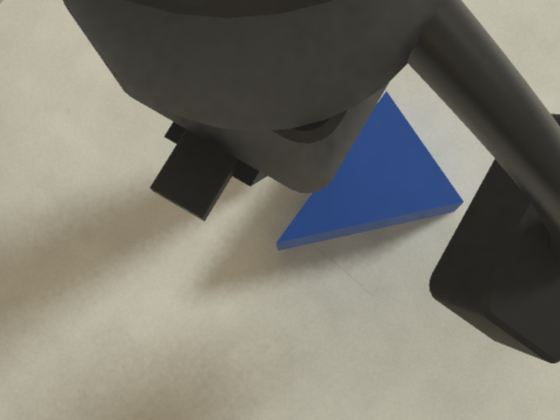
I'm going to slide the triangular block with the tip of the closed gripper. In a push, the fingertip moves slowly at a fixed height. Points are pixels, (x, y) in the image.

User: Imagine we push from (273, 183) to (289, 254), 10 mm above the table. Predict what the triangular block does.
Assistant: It slides, and turns counterclockwise by about 15° (seen from above).
